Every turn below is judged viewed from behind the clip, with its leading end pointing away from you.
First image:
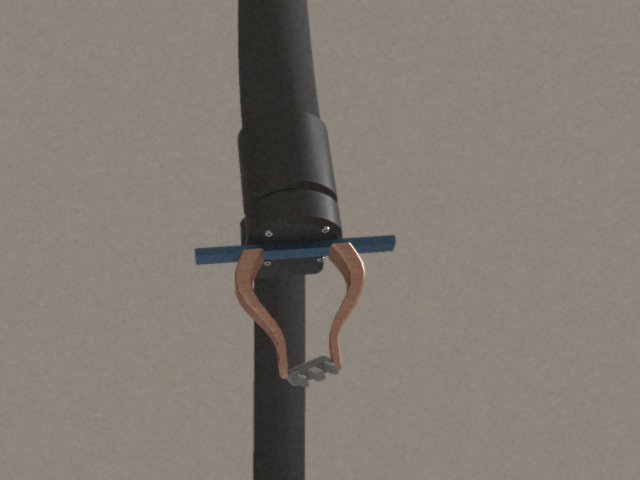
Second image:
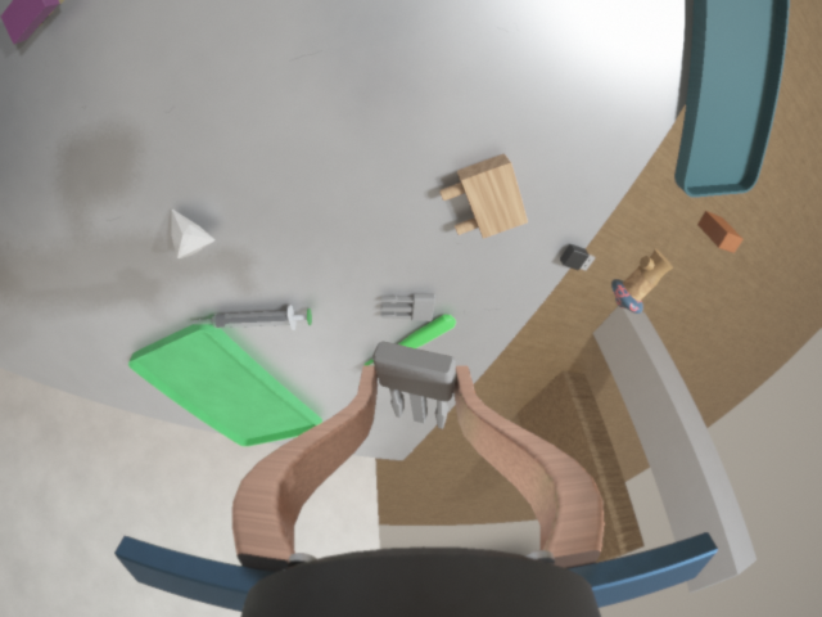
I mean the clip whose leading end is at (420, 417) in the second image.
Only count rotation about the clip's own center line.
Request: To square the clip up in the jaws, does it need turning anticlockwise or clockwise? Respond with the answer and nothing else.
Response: anticlockwise
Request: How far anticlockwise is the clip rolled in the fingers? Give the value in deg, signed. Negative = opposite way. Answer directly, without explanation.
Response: -18
